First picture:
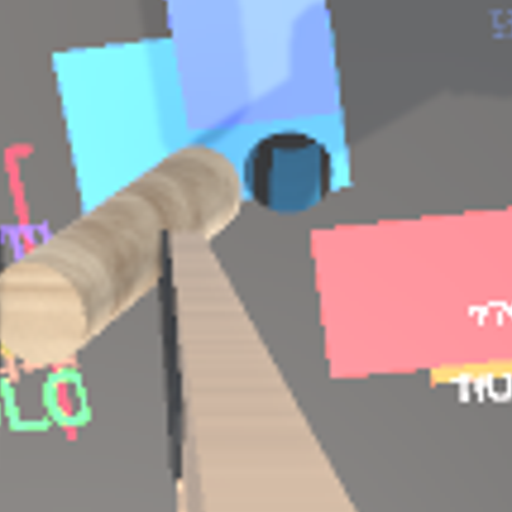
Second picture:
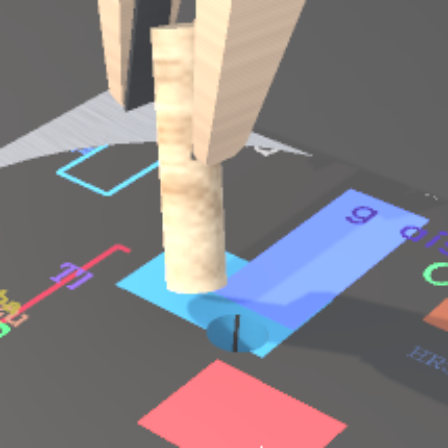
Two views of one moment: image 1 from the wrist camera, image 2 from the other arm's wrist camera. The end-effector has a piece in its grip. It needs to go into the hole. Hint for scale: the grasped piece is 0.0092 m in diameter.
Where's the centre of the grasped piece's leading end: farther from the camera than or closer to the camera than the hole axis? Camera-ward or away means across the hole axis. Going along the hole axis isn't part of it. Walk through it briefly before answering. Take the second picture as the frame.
The second picture: tip at (196, 285), hole at (237, 333)
The first picture: tip at (199, 188), hole at (288, 172)
Let g be the gap along the axis, d the offset away from the second picture's camera, and s the offset to the right in the second picture
s ≈ -6.6 mm
In the second picture it looks 6.7 mm out along the axis: 0.8 g + 0.61 d + 0.01 s = 6.7
In the first picture it looks 1.7 mm out along the axis: 0.45 g - 0.66 d - 0.6 s = 1.7
Solving: g = 3.8 mm, d = 6.0 mm
Answer: Farther

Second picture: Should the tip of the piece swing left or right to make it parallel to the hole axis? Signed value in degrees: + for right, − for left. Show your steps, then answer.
Tip at (196, 285)
30 mm back along its center line: (185, 86)
If it were straight, that would be at (207, 108)
The difference has a component of 24.7 px left
At about 7.07 px/mm, that's 24.7 / 7.07 = 3.5 mm
Its back end leans asin(3.5 / 30) = 7° that way, so its tip points right
Answer: -7

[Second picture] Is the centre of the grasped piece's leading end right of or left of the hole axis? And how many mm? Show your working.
Tip at (196, 285), hole at (237, 333)
Gap along the axis ≈ 4.0 mm
Pushed straight in, it lands at (195, 306)
Its miss has a component of 43.9 px left
Scale that way ≈ 6.64 px/mm
Offset = 43.9 / 6.64 = 6.6 mm
Answer: 6.6 mm left

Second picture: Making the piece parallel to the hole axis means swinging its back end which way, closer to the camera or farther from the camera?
Closer
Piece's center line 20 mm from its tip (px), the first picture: (122, 247)
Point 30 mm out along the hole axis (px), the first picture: (286, 323)
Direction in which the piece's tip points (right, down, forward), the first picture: [0.41, -0.32, 0.85]
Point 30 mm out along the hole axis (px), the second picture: (252, 158)
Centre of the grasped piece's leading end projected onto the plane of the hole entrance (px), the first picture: (201, 171)
